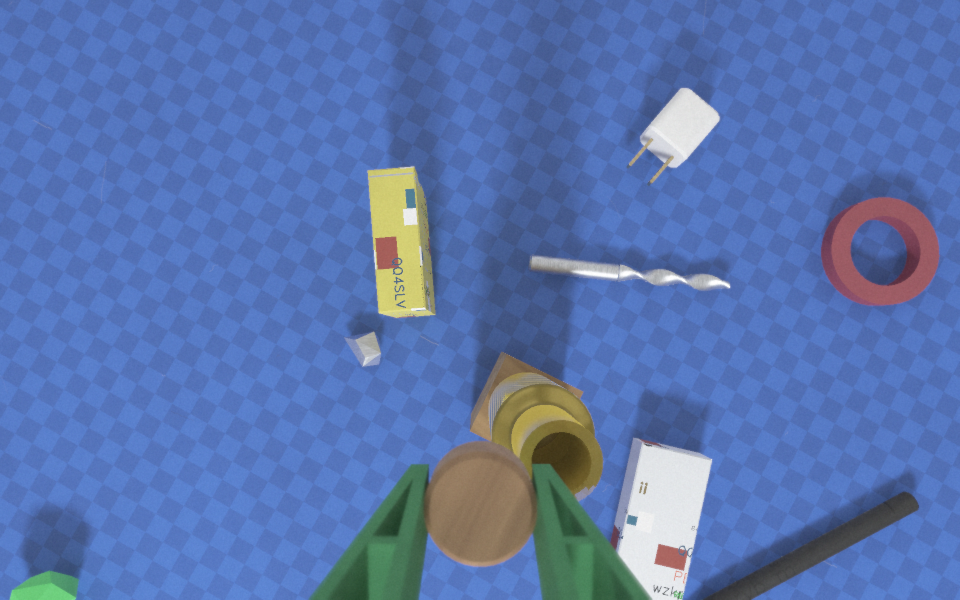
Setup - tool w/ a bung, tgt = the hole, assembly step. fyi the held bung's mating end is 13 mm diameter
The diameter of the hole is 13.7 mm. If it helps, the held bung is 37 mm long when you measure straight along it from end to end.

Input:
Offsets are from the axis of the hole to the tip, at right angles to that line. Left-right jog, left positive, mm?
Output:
-18.5 mm
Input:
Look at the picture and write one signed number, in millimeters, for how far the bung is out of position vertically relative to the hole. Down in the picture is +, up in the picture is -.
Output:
-1.0 mm
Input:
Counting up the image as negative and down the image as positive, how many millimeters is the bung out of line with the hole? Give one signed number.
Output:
-1.0 mm
